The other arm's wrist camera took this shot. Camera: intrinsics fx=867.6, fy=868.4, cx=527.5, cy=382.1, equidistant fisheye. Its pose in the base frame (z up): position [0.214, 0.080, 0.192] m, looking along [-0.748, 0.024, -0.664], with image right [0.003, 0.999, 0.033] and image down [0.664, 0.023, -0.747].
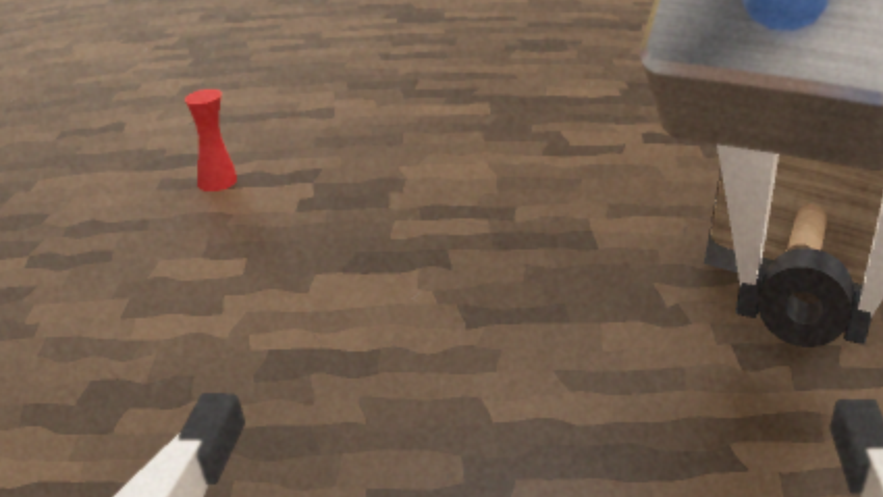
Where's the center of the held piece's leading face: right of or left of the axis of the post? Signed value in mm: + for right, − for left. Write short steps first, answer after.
Leading end at [808, 287], post at [801, 259]
Gap along the axis ≈ 17.0 mm
Pushed straight on, it lands at [814, 262]
Its miss has a component of 13.4 px right
Scale that way ≈ 2.86 px/mm
Offset = 13.4 / 2.86 = 4.7 mm
So: 4.7
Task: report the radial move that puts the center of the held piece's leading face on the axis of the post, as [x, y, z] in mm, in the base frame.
[-1.8, -4.3, -0.2]
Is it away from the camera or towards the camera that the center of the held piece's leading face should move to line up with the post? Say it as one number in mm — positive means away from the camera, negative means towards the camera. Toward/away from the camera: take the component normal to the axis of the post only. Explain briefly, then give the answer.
Leading end at [808, 287], post at [801, 259]
Gap along the axis ≈ 17.0 mm
Pushed straight on, it lands at [814, 262]
Its miss has a component of 0.3 px towards the camera
Scale that way ≈ 2.48 px/mm
Offset = 0.3 / 2.48 = 0.1 mm
So: 0.1
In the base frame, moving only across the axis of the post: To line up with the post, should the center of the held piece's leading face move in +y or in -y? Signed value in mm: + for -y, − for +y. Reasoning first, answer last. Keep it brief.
Move right ≈ -4.7 mm, along [0.38, 0.92, 0.02]
Move away from the camera ≈ 0.1 mm, along [0.01, 0.02, -1.00]
y: -4.7 × 0.92 + 0.1 × 0.02 = -4.3 mm
So: 4.3
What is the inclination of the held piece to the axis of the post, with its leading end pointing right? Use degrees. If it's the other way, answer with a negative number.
0
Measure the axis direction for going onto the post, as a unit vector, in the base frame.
[-0.92, 0.38, 0.00]
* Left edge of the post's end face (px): [785, 254]
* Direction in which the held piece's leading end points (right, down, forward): [0.38, -0.61, 0.70]
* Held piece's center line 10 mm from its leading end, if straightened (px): [805, 304]
